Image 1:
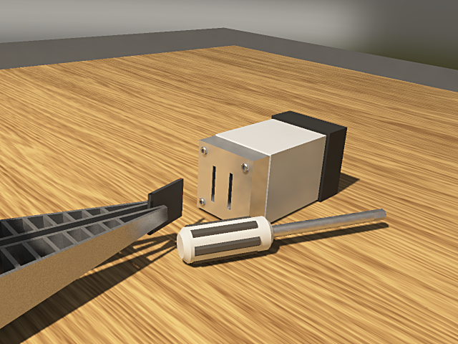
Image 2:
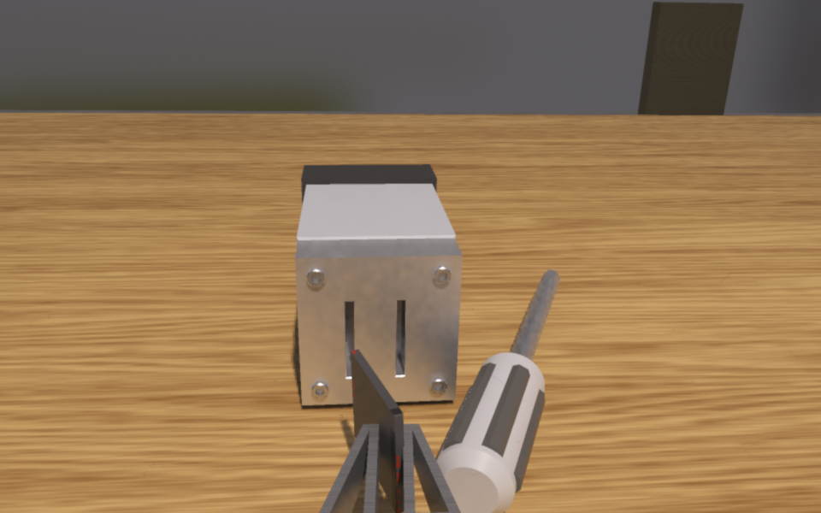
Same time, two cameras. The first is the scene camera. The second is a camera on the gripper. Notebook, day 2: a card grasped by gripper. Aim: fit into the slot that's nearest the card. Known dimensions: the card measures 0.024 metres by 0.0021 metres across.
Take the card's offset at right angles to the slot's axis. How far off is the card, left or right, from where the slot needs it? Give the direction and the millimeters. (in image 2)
1 mm right
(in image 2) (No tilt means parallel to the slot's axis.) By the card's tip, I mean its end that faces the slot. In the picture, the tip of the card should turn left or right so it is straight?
right
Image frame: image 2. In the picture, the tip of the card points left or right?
left
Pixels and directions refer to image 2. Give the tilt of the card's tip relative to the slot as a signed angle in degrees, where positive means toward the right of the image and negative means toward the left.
-15°
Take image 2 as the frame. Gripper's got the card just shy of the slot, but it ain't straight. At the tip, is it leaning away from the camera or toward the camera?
Away
